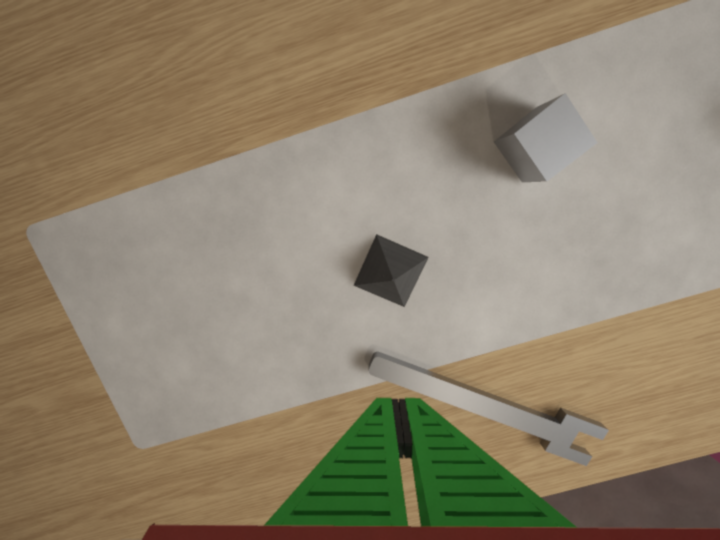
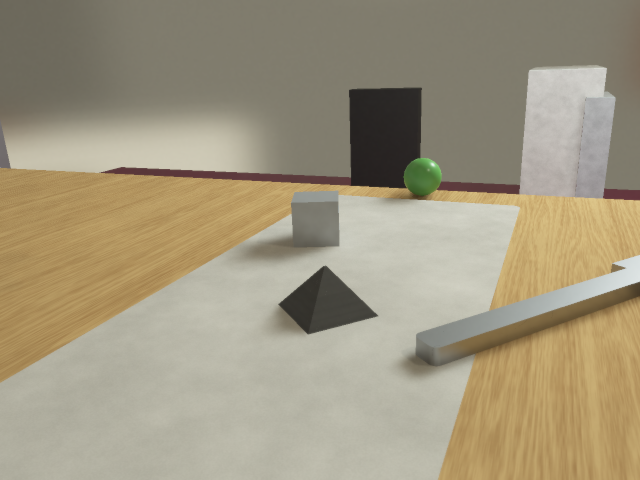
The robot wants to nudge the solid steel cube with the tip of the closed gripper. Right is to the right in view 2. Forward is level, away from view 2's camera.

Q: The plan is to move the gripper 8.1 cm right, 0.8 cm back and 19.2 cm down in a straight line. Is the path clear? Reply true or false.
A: true
